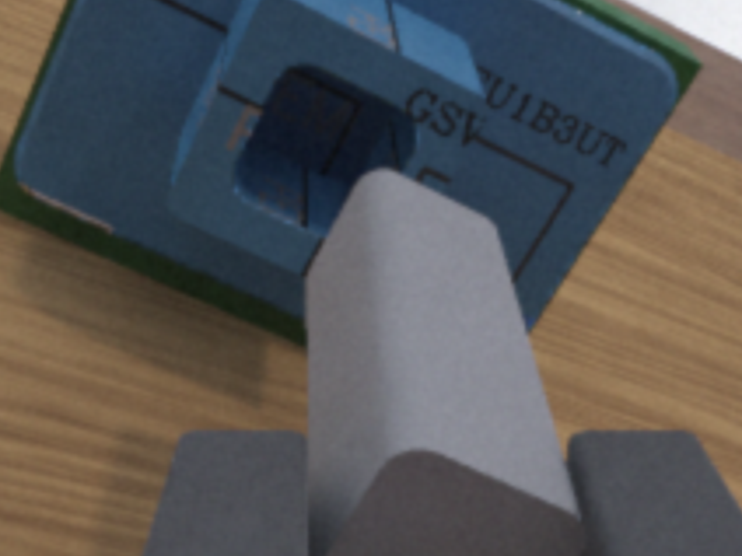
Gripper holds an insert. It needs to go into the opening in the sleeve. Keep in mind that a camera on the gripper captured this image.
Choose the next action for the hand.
Move the insert 6.9 mm left and 4.8 mm closer to the camera. Then push it straight in.
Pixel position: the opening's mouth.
(324,157)
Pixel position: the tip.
(401,261)
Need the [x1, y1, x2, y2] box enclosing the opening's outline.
[223, 54, 428, 253]
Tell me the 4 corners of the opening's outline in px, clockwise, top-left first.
(289,54), (428,124), (356,253), (223,190)
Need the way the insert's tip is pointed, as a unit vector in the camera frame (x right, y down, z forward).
[0.00, -0.54, 0.84]
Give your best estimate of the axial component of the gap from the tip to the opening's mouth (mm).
18.6
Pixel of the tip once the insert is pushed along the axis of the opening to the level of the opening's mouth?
(392,193)
